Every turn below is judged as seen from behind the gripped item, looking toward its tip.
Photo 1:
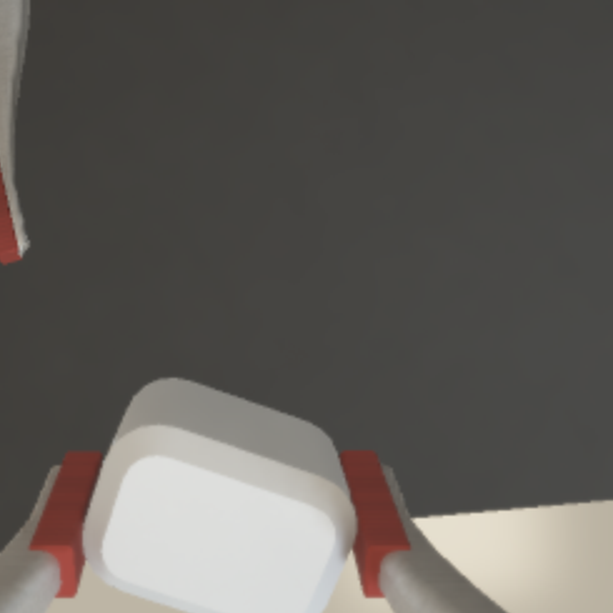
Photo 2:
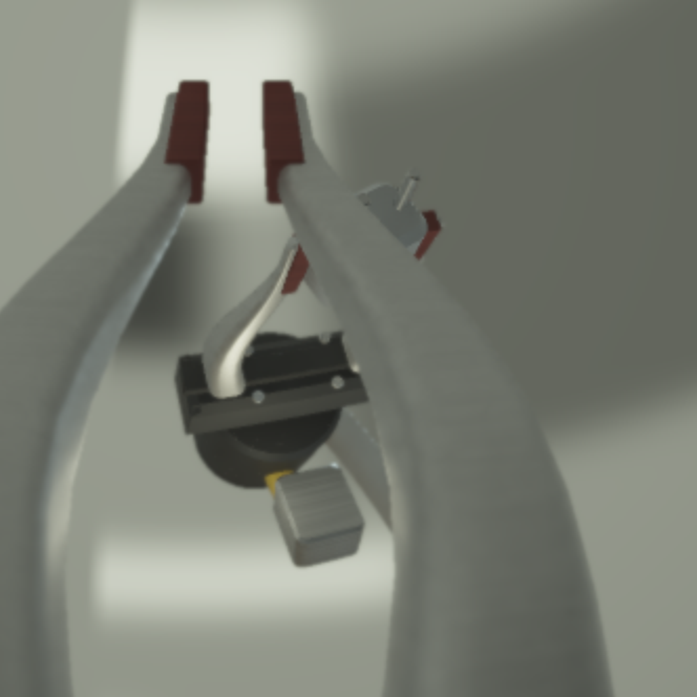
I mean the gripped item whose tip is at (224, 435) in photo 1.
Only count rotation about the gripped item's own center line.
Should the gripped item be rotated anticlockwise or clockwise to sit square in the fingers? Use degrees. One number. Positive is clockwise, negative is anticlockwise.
-19

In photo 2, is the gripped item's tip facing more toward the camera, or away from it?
Toward
